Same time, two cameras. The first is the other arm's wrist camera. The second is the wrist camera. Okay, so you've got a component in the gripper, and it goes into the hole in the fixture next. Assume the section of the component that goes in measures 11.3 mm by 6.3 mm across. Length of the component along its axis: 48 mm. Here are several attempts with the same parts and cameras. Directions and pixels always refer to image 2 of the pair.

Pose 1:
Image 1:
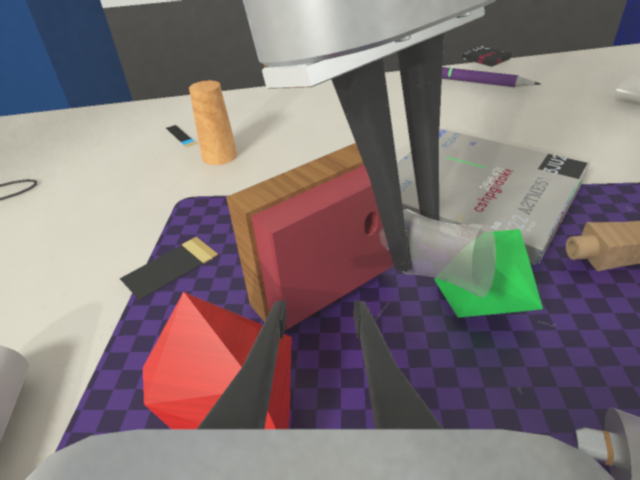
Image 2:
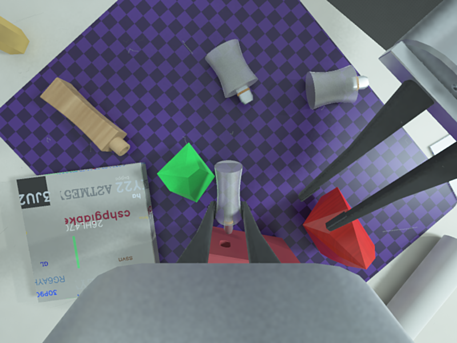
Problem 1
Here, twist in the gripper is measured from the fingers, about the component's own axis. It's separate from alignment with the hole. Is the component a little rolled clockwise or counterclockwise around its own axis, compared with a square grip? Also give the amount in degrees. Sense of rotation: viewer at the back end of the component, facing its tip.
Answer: 0°

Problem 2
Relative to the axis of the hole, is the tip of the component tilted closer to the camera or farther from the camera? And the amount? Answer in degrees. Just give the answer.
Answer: 14° farther

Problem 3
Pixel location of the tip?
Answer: [228, 230]

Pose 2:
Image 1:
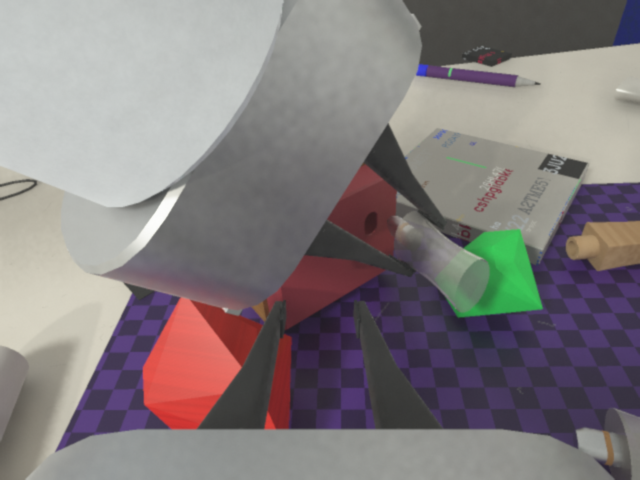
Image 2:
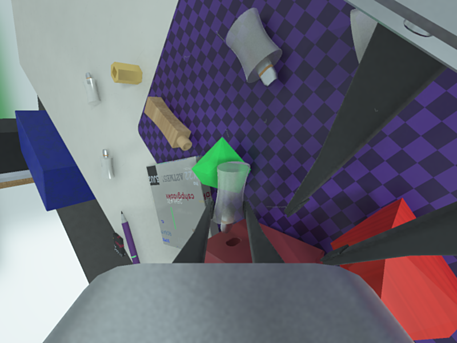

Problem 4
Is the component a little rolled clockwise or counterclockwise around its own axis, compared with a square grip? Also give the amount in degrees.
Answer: 29° clockwise

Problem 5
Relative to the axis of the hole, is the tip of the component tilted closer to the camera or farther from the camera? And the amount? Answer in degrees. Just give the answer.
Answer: 0°

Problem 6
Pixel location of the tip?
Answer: [226, 230]

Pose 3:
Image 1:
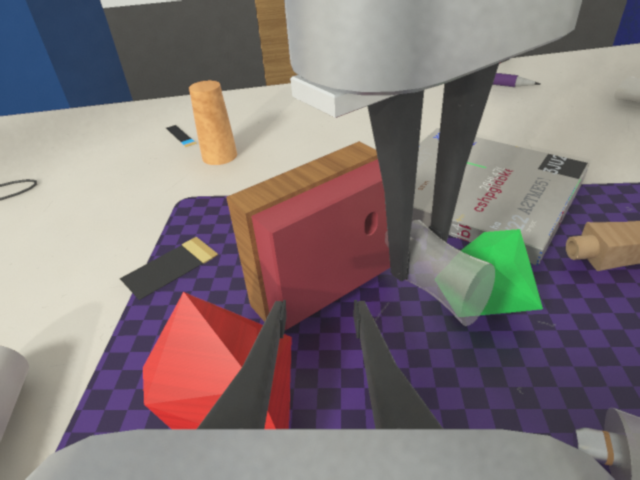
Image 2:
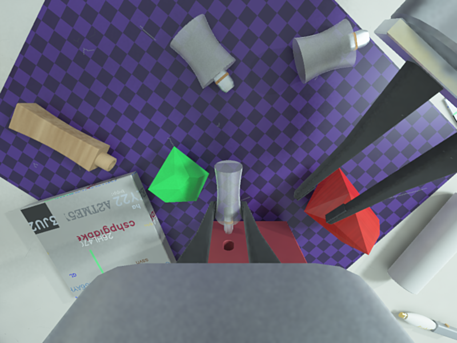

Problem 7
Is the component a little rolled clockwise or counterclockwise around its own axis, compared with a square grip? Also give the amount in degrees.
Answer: 0°

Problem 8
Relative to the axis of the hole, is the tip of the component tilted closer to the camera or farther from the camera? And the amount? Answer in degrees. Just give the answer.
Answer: 0°

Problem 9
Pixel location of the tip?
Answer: [228, 230]

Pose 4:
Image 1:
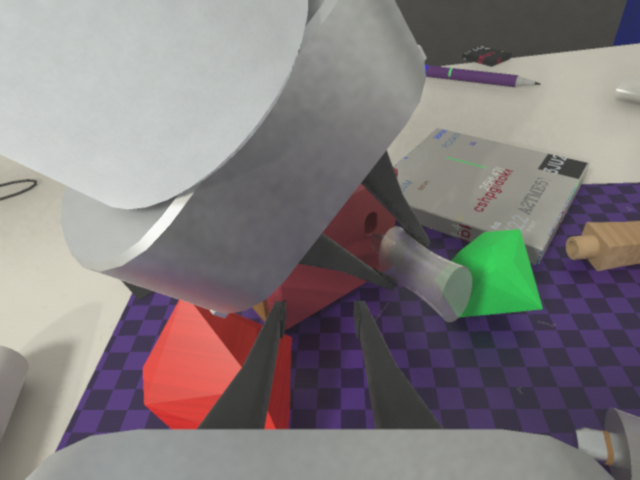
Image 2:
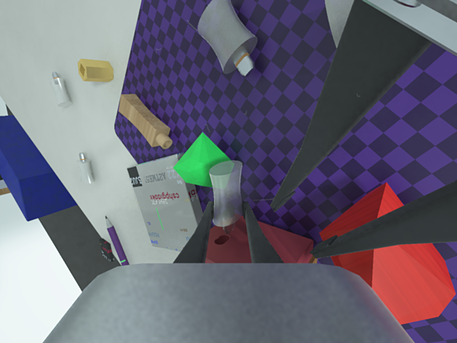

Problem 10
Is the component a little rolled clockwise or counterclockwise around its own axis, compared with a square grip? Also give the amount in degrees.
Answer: 26° clockwise

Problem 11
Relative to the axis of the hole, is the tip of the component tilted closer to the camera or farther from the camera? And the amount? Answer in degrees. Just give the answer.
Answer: 1° farther

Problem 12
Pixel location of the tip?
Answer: [229, 230]
